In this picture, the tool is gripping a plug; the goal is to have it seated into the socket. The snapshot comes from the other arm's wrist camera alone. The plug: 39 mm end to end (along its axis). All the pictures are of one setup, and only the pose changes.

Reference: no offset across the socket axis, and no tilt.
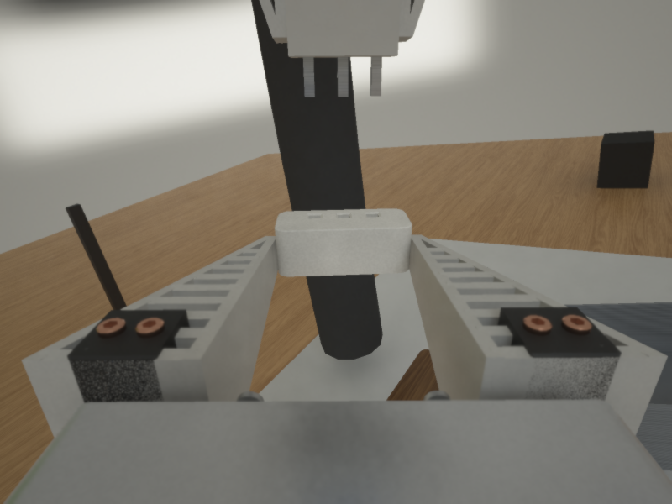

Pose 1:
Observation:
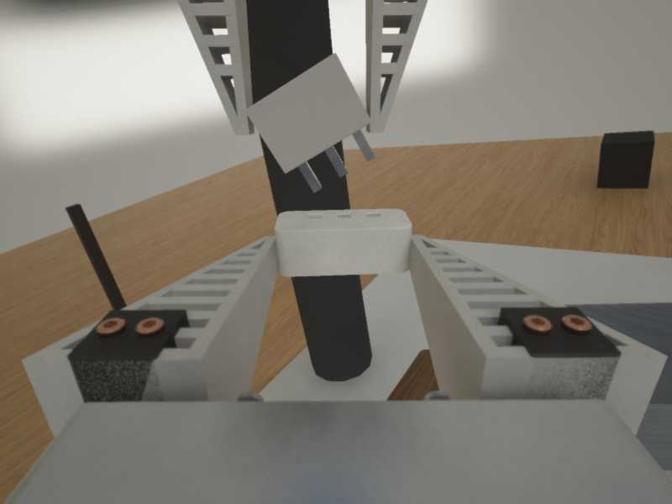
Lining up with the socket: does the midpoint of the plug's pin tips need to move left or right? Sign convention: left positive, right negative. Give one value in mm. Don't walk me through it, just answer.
0.3

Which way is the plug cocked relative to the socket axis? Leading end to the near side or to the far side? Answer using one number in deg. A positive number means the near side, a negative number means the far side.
-1

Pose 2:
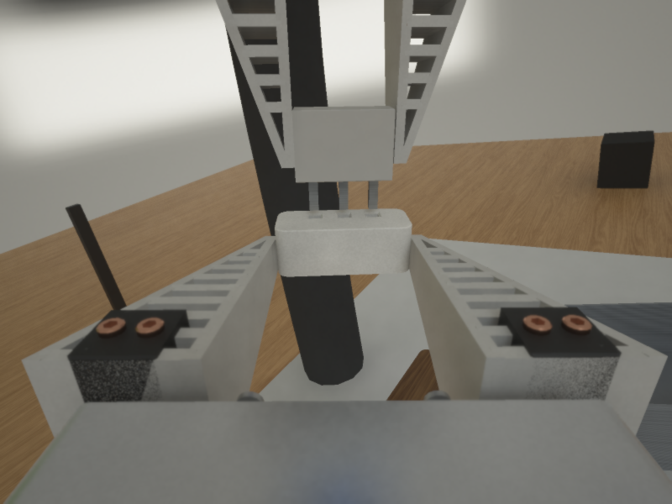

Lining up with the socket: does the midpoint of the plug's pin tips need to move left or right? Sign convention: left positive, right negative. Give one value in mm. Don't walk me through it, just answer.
0.0

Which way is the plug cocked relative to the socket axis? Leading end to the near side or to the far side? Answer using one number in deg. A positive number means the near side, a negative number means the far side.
0

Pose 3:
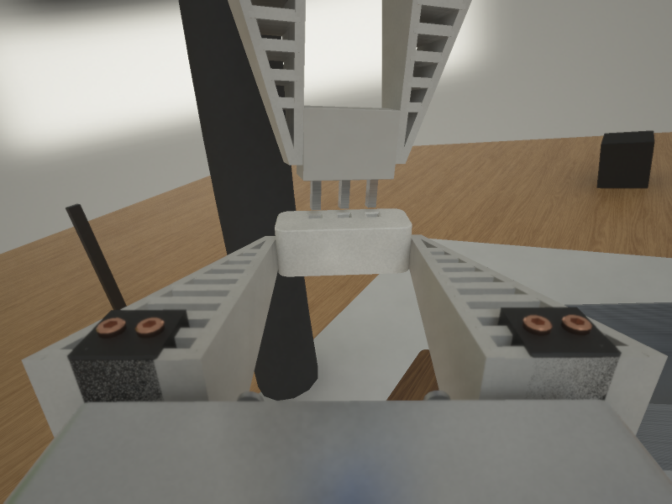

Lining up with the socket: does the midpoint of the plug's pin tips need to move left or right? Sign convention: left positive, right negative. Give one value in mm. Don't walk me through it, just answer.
-0.1

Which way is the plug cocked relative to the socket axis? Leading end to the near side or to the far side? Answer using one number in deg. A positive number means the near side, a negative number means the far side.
2
